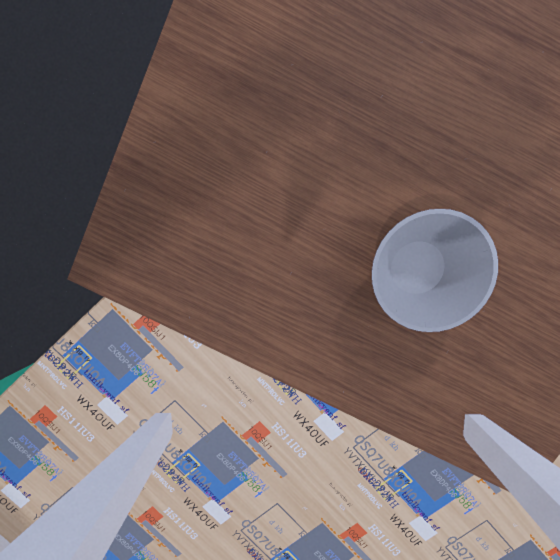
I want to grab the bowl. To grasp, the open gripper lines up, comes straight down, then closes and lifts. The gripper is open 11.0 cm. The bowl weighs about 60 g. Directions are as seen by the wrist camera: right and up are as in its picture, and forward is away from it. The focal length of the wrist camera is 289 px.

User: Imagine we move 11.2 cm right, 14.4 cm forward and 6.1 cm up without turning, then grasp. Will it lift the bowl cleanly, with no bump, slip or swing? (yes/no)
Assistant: yes

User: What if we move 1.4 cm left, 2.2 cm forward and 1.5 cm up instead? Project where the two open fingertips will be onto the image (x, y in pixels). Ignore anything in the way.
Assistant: (159, 366) and (400, 366)

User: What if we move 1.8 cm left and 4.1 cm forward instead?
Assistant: (166, 384) and (377, 384)
